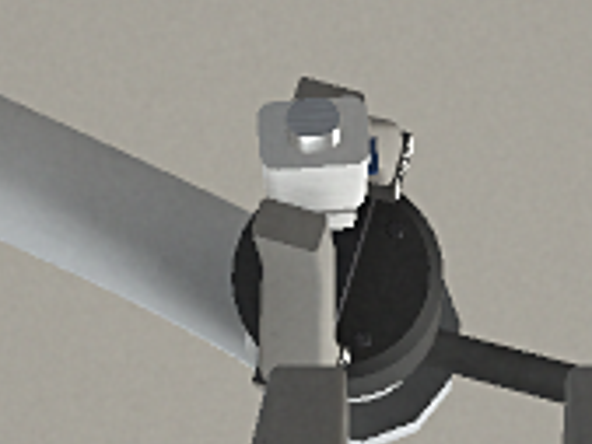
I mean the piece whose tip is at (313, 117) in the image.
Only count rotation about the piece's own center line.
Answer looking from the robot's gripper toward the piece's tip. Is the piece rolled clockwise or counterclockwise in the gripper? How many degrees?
22° clockwise
